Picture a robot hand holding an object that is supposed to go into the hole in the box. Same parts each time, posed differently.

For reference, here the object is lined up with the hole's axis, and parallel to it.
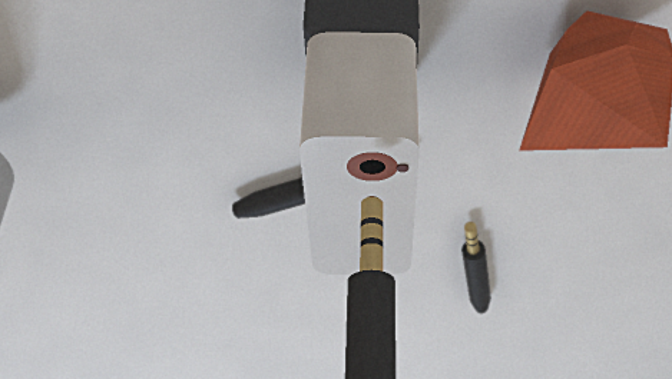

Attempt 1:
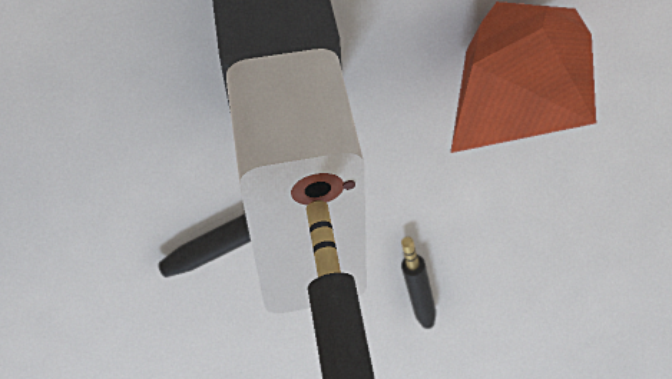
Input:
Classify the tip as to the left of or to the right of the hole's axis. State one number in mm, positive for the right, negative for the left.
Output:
-0.6
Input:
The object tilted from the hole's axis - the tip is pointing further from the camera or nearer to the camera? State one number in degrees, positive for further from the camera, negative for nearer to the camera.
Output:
-2
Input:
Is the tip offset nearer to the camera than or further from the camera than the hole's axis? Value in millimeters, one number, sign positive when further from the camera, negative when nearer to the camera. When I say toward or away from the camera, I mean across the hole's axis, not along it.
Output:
2.6
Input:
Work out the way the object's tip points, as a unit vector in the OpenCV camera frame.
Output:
[-0.22, -0.76, 0.61]
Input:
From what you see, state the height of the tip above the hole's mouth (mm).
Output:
0.9

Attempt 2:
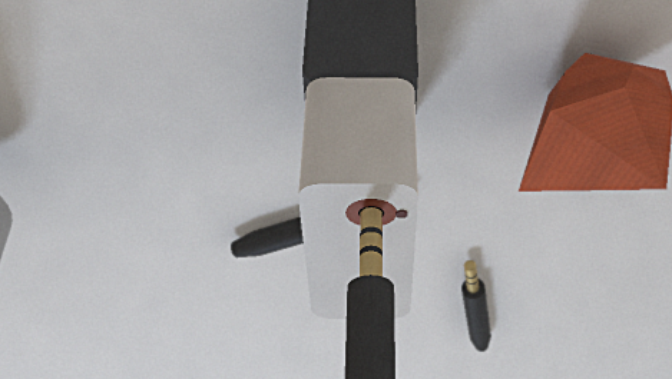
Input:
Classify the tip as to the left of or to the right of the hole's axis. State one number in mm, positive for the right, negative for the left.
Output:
0.0
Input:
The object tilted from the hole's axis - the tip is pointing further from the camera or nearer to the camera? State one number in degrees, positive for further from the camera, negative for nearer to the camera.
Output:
3
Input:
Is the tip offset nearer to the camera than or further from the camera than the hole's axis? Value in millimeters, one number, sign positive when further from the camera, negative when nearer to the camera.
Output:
-1.3
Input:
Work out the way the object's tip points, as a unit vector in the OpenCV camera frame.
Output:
[-0.02, -0.71, 0.70]
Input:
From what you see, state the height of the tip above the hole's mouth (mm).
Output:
0.5

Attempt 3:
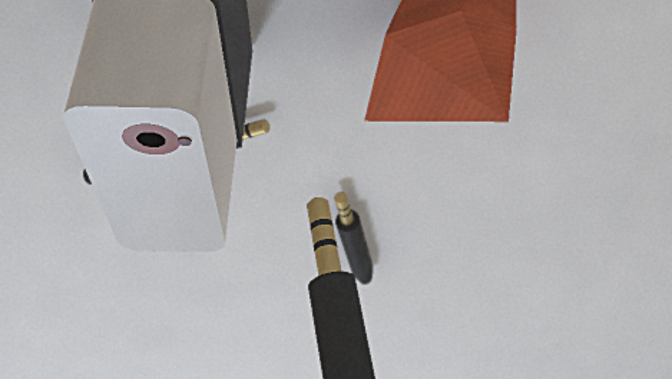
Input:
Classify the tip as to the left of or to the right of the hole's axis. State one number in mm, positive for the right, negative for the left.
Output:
25.8
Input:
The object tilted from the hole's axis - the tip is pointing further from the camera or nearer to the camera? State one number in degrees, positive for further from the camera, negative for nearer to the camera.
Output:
3
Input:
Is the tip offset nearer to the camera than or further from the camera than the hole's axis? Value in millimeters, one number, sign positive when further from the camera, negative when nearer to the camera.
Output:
6.5
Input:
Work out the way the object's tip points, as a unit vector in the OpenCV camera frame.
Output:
[-0.22, -0.78, 0.59]
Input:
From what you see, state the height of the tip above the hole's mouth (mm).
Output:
4.3

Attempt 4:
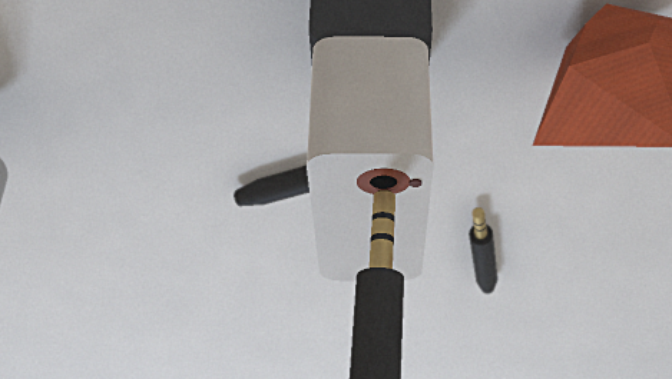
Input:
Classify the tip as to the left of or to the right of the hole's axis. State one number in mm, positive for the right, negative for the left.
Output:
0.2
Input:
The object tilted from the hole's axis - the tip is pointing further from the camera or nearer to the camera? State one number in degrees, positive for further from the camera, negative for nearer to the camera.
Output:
0
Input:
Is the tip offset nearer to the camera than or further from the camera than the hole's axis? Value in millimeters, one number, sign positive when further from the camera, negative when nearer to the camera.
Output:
2.5
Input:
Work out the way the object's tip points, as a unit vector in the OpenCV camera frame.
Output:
[0.03, -0.81, 0.59]
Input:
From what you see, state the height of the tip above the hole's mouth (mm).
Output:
0.6

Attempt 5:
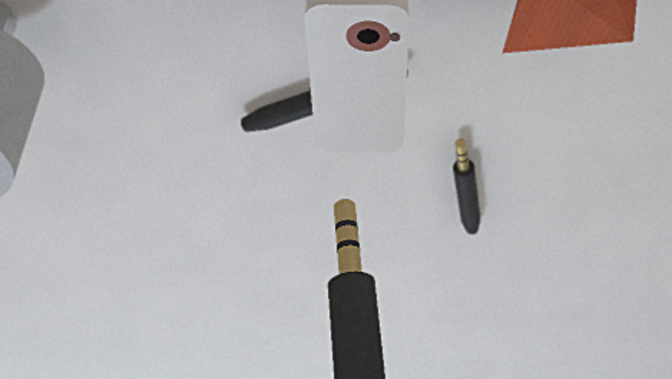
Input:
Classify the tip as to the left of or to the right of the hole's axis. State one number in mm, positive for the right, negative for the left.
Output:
-3.5
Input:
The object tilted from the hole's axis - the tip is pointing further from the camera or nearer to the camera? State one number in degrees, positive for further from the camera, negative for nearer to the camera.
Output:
1
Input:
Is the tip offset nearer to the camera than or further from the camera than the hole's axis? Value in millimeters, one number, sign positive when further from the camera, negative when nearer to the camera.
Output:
-0.9
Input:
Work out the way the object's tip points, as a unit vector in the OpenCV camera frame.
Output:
[-0.12, -0.76, 0.64]
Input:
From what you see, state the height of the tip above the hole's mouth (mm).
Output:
36.8

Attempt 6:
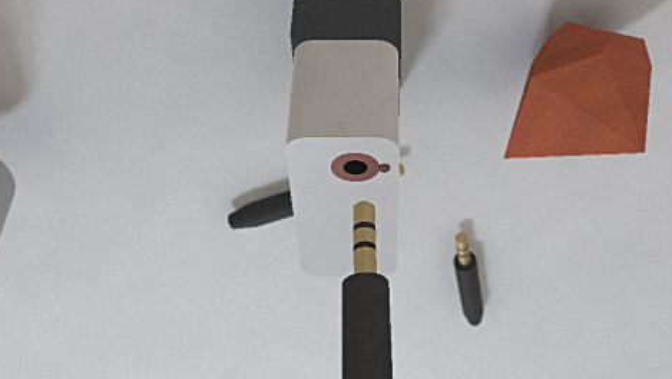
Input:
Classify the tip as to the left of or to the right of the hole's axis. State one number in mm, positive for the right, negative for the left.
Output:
1.6
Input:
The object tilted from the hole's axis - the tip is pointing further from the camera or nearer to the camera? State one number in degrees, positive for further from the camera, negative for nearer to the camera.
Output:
0
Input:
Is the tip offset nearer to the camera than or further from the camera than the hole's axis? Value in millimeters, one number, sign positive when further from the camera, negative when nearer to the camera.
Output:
-3.7
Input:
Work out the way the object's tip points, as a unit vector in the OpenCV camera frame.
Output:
[-0.05, -0.75, 0.66]
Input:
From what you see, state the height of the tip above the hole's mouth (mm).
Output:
10.0

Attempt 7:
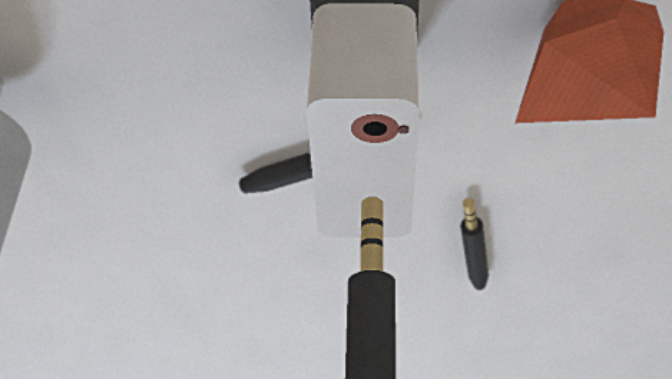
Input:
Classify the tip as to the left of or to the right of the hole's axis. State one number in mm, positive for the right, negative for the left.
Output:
-0.3
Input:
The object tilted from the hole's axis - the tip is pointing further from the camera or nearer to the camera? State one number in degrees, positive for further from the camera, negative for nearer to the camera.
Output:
0
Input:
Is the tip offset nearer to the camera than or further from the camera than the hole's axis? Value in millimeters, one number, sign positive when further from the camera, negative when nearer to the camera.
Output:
-3.0
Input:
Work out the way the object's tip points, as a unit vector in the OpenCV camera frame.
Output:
[-0.02, -0.77, 0.64]
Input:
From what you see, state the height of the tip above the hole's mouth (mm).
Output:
16.4
